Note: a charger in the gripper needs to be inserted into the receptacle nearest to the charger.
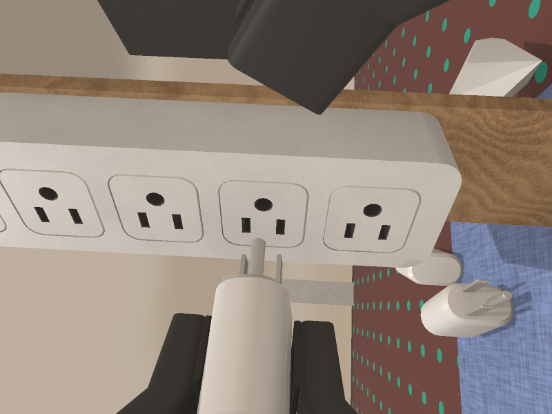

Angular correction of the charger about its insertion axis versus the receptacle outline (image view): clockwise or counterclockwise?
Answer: clockwise
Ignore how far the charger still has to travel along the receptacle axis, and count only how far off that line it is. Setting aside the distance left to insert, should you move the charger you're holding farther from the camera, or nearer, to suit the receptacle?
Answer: Nearer
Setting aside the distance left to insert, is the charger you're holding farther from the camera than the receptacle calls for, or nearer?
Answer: Farther
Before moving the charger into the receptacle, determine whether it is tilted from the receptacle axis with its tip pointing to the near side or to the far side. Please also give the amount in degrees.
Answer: 7° to the near side
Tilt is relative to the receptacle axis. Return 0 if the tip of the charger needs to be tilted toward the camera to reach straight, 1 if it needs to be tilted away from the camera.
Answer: 1
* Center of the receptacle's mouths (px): (263, 216)
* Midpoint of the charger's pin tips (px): (260, 250)
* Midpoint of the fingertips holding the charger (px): (253, 335)
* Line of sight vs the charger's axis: 58°
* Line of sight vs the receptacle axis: 46°
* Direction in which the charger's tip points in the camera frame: [0.05, -0.78, 0.62]
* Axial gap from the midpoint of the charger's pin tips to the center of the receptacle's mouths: 11 mm
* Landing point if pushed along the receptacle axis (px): (263, 227)
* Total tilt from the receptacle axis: 7°
